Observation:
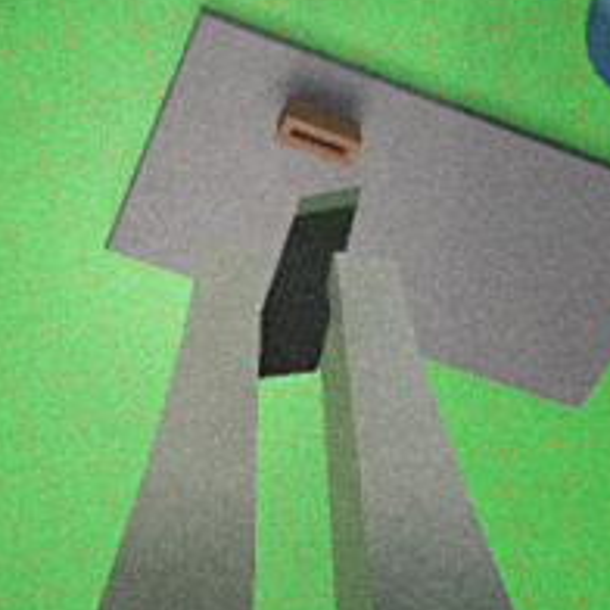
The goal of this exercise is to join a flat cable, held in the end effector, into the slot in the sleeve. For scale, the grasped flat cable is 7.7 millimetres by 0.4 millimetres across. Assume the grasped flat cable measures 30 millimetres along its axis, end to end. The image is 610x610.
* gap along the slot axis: 16.6 mm
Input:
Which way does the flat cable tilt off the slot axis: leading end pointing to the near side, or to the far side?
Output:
far side
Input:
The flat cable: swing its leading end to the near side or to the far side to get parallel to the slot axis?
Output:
near side
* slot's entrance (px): (318, 142)
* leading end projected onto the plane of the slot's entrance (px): (329, 123)
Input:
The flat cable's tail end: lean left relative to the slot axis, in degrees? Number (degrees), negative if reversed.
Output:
10
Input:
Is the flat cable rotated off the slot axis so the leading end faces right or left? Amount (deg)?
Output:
10 deg right
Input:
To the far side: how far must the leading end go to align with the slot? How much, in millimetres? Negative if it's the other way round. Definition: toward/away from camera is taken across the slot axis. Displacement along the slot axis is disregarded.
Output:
3.0
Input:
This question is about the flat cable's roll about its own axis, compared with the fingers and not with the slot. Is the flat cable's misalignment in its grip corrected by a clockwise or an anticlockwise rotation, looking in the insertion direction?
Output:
Clockwise
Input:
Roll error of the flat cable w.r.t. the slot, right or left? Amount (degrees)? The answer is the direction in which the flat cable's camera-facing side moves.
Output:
41 deg left
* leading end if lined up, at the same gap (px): (318, 214)
